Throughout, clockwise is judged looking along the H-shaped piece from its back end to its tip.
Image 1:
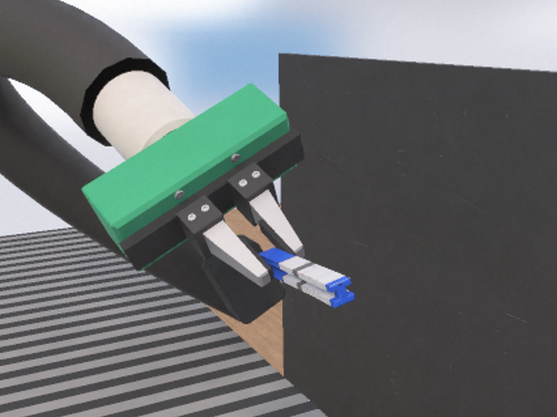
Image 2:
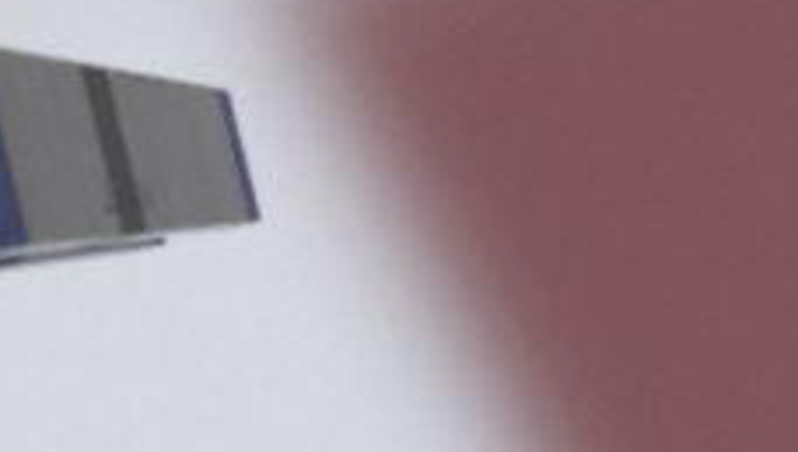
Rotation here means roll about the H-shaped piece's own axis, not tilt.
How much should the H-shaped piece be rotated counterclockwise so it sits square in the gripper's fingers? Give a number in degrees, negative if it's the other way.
-14
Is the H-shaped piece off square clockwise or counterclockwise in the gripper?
counterclockwise
